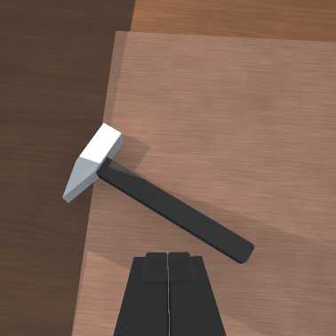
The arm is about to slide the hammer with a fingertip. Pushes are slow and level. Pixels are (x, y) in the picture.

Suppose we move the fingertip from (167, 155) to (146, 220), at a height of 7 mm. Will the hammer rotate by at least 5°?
Yes

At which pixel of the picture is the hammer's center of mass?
(103, 164)
